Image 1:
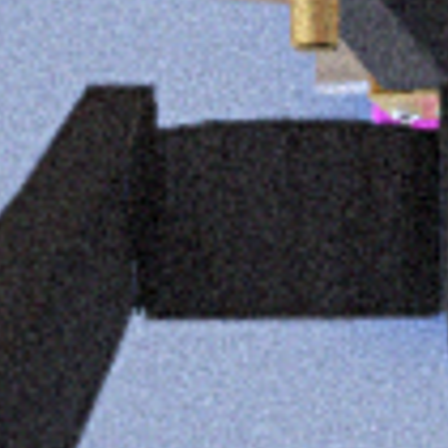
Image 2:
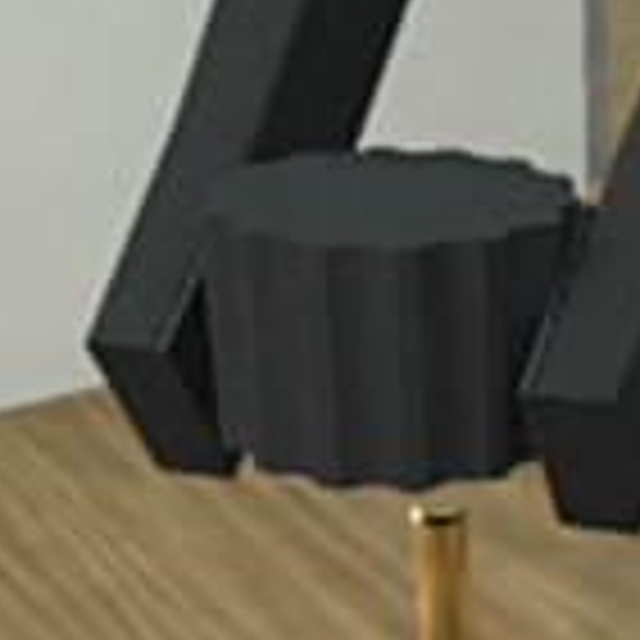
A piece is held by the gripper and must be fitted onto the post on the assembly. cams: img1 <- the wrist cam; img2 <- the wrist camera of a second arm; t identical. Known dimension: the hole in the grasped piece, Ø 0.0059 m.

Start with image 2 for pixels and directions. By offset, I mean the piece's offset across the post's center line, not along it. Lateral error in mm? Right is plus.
-3.2 mm
